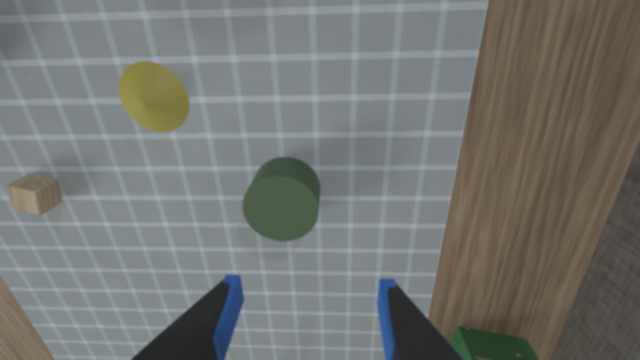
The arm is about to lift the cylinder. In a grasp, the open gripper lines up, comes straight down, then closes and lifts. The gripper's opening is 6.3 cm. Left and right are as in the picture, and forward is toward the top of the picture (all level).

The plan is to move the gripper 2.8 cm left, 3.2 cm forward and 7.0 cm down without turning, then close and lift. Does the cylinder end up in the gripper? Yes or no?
No
